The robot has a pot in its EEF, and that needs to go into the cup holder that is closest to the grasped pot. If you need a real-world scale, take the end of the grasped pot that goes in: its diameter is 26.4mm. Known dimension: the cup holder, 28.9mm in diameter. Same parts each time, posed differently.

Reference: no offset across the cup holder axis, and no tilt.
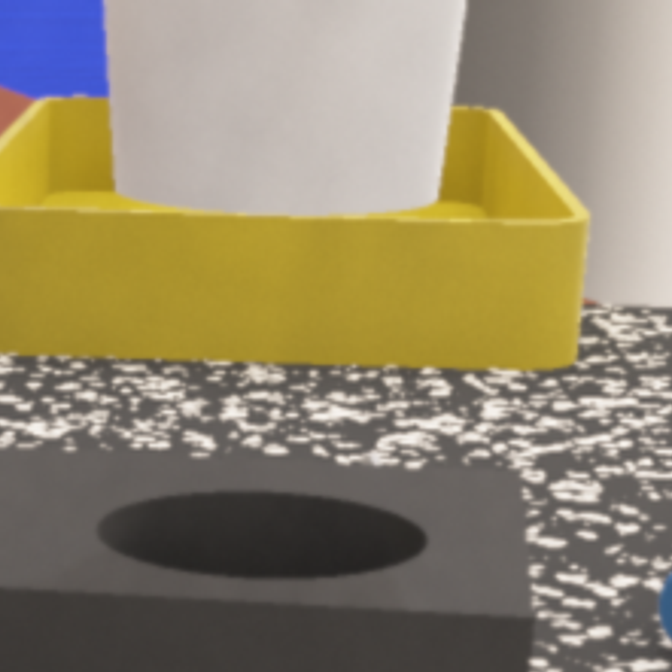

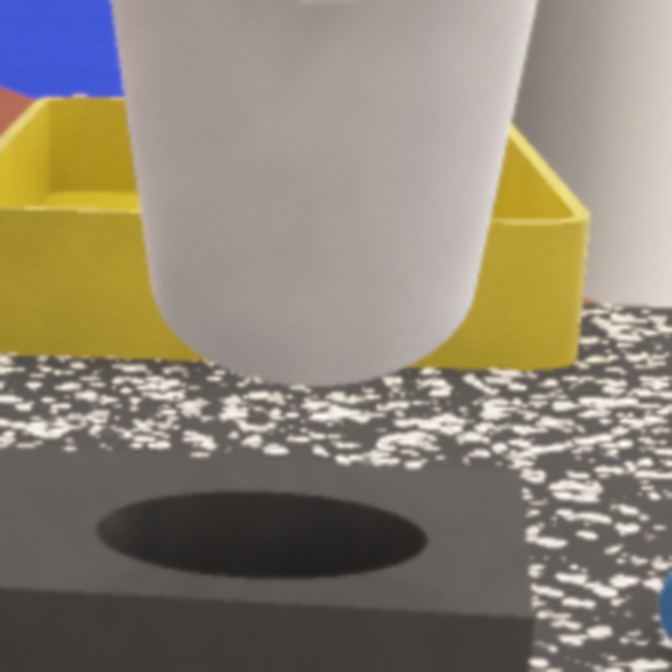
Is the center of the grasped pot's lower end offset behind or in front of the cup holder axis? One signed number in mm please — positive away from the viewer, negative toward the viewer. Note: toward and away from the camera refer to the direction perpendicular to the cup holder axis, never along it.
-5
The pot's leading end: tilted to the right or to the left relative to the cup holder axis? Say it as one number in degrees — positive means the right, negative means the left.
+1
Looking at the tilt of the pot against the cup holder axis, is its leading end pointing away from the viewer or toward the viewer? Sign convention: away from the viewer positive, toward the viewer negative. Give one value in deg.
+32
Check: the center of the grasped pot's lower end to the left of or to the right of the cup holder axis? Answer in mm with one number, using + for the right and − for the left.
+3
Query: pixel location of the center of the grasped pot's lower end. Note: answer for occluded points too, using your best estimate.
(312, 272)
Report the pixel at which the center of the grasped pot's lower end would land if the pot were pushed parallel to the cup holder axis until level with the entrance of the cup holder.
(299, 548)
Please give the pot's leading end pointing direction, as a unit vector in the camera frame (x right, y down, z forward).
[0.03, 0.57, 0.82]

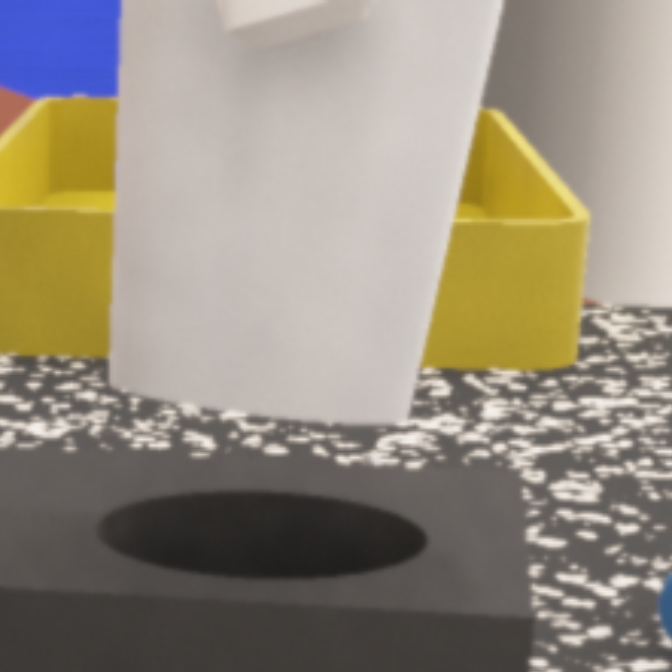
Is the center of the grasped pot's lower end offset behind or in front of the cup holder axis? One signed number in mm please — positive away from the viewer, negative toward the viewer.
+7
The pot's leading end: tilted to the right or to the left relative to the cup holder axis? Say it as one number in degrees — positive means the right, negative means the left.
-5
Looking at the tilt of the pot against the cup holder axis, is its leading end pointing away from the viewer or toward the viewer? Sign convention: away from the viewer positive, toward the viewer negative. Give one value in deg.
-7
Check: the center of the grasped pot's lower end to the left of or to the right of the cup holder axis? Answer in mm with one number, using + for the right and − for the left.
-1
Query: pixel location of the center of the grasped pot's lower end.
(258, 400)
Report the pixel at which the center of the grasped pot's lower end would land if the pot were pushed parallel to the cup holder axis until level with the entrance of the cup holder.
(253, 512)
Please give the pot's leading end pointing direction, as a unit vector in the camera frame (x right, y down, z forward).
[-0.12, 0.95, 0.29]

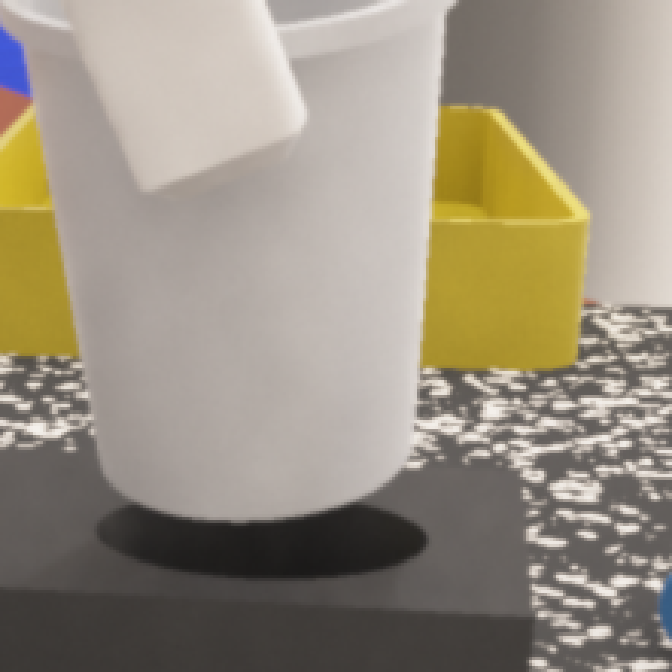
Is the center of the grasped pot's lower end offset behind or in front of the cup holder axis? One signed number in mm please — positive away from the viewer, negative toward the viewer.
-3
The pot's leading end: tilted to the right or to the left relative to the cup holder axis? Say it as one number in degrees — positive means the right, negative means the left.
+5
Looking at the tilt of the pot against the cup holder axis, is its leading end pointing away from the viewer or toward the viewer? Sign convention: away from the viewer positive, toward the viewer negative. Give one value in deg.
+13
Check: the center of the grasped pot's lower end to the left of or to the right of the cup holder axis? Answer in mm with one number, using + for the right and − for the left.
-1
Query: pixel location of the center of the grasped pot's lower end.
(255, 448)
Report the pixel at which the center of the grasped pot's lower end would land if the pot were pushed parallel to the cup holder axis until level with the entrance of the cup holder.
(251, 540)
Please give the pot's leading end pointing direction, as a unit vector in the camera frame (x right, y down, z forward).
[0.08, 0.81, 0.58]

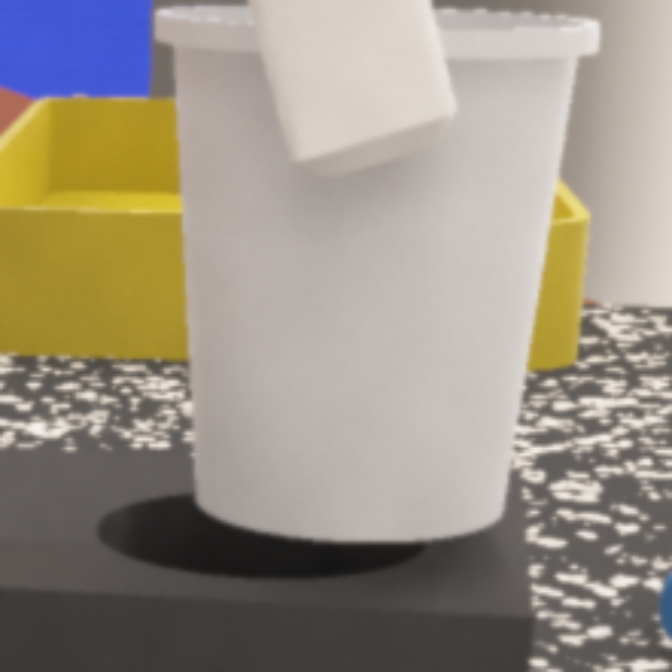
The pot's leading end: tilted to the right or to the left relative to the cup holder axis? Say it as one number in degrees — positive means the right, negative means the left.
0
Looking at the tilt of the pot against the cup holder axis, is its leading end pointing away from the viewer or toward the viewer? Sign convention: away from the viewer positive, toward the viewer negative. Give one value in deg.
-1
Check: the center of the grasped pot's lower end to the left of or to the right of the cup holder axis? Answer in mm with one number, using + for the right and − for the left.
+7
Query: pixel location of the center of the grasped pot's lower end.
(348, 502)
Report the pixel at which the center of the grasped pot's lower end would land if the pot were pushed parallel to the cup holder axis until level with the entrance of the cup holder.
(346, 535)
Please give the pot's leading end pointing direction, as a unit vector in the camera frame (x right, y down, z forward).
[-0.02, 0.92, 0.39]

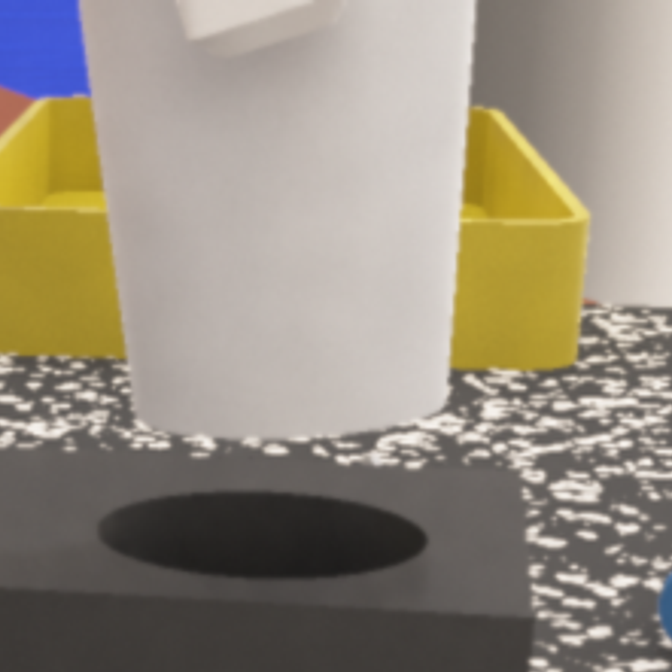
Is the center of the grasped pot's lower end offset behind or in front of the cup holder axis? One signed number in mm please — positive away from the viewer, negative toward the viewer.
0
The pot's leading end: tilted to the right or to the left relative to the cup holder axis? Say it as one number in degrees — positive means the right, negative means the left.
+4
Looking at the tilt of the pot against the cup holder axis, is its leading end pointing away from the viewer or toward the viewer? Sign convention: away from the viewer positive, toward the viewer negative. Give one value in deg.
-1
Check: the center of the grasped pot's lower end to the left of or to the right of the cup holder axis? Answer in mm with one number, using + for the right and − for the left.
+2
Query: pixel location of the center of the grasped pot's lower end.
(289, 406)
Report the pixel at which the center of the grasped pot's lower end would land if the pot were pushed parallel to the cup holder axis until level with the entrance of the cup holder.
(283, 533)
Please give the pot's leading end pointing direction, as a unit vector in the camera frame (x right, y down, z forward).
[0.06, 0.92, 0.38]

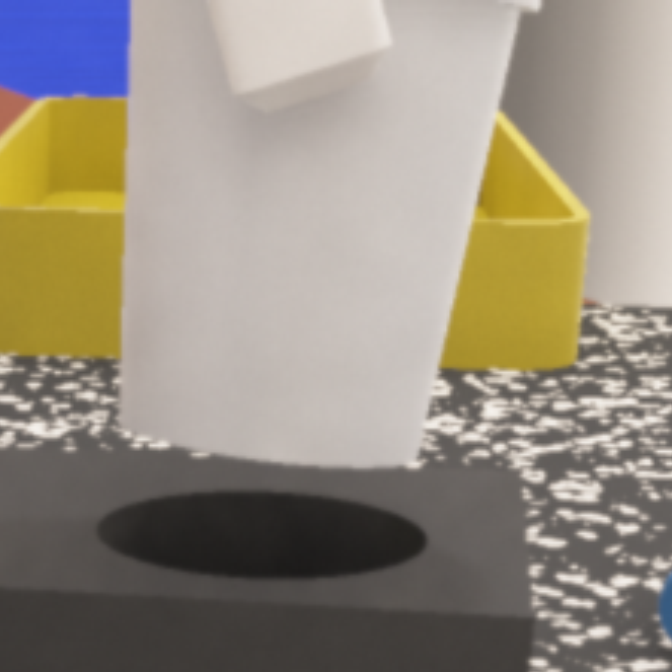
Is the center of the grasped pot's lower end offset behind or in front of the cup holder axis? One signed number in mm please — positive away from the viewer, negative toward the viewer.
+6
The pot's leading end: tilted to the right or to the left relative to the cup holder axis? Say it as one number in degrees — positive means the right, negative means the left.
-5
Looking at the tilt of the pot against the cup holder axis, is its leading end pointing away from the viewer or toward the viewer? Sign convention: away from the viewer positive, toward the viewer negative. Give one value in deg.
-5
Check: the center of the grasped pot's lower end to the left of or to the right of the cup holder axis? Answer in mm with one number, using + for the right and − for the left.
0
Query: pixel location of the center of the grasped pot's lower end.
(267, 438)
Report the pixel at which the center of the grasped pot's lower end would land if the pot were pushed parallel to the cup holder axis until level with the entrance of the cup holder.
(264, 516)
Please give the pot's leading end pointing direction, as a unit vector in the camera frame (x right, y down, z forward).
[-0.11, 0.94, 0.32]
